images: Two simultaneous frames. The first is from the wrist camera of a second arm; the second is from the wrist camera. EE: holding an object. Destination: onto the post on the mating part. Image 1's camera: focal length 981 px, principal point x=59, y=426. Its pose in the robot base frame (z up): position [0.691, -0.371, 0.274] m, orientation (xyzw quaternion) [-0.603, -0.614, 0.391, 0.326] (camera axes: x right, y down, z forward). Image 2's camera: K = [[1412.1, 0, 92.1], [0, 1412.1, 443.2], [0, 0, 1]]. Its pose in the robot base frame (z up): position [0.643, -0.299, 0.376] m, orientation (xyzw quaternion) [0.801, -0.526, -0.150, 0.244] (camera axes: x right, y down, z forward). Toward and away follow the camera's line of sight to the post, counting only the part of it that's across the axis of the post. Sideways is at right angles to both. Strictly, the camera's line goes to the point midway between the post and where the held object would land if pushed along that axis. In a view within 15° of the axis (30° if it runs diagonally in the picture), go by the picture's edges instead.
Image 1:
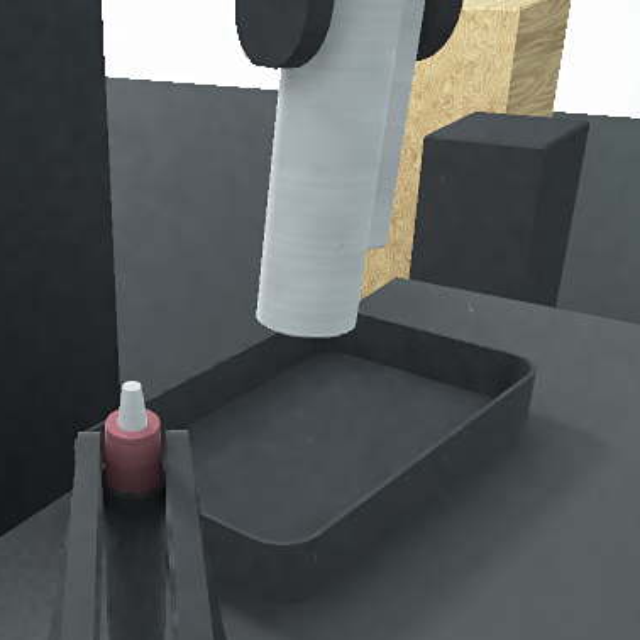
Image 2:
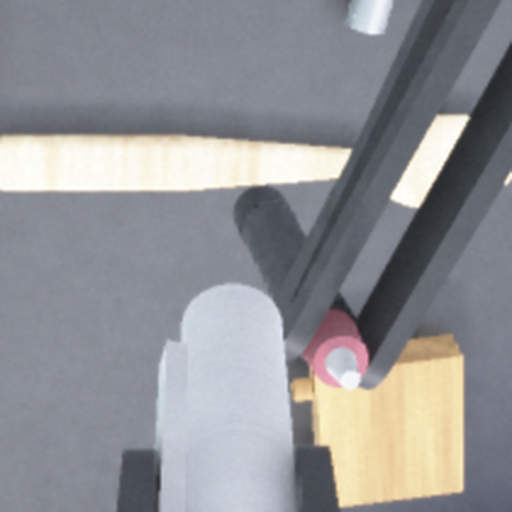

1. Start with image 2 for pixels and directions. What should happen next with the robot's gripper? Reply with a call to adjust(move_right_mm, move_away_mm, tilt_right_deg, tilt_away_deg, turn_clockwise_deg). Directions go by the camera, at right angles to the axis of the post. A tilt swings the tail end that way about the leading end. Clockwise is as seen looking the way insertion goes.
adjust(10.9, 19.6, 9, -4, 0)
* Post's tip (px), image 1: x=131, y=386
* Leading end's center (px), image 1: x=305, y=321
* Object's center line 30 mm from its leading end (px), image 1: x=336, y=70
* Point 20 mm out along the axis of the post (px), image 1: x=129, y=255
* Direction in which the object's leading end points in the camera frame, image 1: [0.00, 0.89, 0.45]
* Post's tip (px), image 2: x=350, y=380
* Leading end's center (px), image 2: x=231, y=327
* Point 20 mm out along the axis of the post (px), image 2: x=385, y=445
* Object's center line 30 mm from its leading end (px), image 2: x=236, y=465
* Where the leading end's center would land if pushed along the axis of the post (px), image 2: x=218, y=292
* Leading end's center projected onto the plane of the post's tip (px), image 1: x=297, y=401
